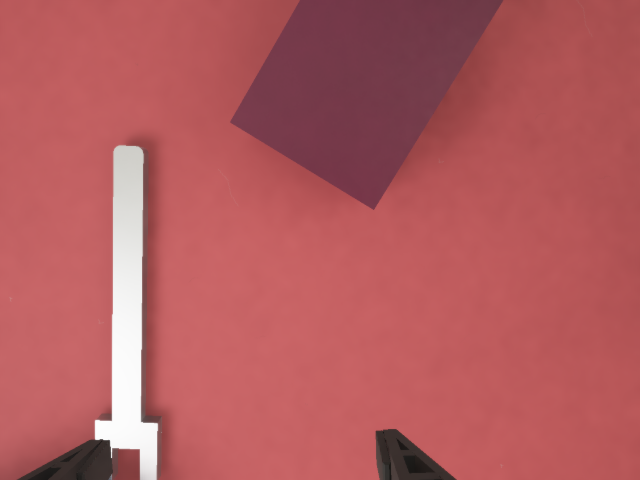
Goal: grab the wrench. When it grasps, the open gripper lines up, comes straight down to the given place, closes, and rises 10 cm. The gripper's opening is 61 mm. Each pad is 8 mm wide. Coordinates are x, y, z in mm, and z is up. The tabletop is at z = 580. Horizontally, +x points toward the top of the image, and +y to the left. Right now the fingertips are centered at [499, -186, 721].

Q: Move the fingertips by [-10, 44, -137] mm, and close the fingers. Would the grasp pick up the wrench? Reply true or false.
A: false

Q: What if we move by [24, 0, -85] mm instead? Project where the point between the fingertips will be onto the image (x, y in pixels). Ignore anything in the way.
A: [273, 279]

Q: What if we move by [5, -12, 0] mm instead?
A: [295, 429]

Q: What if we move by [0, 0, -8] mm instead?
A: [248, 434]

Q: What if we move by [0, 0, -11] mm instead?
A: [250, 428]
